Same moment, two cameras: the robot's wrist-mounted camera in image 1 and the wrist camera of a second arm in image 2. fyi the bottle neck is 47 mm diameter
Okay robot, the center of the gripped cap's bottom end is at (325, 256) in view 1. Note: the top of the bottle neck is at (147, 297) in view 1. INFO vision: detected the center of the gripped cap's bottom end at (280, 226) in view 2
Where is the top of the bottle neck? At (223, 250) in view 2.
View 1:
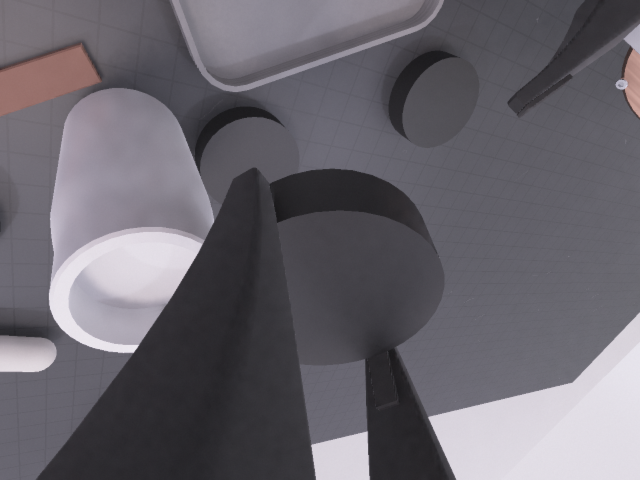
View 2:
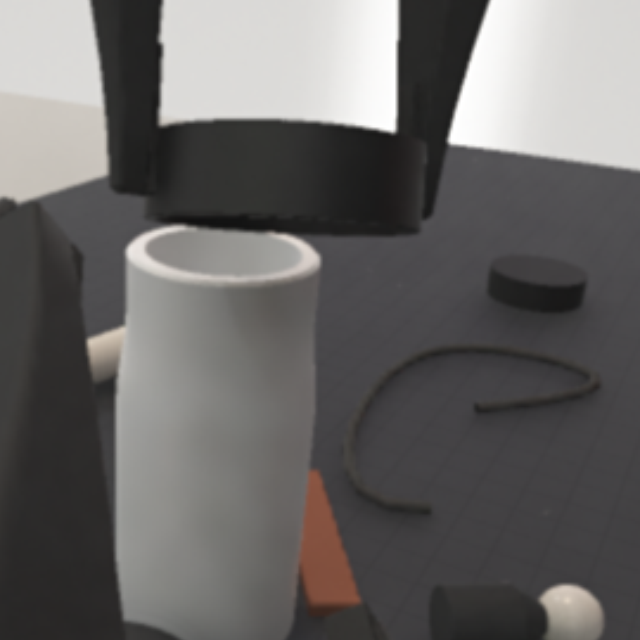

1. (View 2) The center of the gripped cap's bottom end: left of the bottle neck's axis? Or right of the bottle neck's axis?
Right
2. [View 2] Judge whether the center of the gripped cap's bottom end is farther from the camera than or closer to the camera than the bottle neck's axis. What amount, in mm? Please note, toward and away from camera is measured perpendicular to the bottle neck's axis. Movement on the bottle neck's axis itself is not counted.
Closer, 47.3 mm
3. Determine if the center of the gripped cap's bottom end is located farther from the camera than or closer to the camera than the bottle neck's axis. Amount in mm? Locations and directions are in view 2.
Closer, 47.3 mm
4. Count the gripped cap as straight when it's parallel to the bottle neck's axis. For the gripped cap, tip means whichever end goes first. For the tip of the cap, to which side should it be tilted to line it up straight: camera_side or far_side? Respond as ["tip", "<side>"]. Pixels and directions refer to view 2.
["tip", "far_side"]
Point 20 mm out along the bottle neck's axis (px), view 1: (155, 352)
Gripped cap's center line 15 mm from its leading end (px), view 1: (330, 300)
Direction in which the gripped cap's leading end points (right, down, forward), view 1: [-0.07, -0.65, 0.76]
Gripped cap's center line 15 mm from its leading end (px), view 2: (285, 145)
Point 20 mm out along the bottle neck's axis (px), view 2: (228, 167)
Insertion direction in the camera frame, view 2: [-0.05, 0.90, 0.44]
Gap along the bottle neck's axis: 20.1 mm
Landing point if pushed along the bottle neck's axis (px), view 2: (272, 325)
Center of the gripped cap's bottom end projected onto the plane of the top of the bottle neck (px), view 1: (298, 214)
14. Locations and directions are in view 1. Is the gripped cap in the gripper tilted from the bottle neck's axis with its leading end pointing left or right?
Right
